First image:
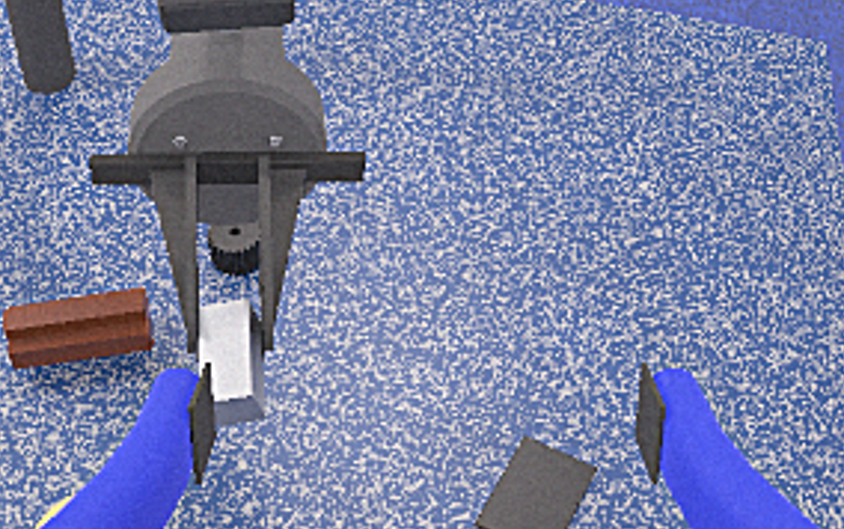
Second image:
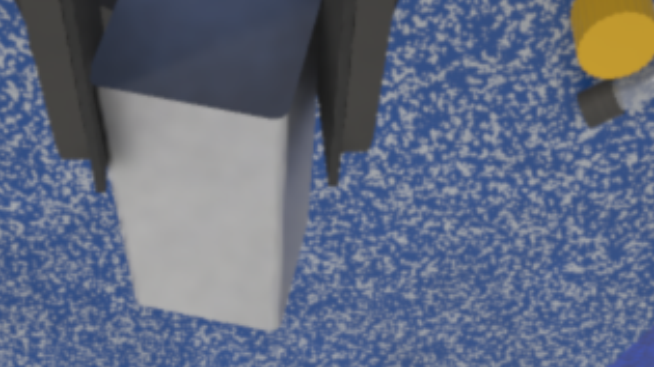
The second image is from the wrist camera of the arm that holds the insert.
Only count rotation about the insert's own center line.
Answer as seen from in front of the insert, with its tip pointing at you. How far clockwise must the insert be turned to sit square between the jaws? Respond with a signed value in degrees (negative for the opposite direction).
16
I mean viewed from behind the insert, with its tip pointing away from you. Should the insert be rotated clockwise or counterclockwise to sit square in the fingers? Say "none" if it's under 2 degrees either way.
counterclockwise
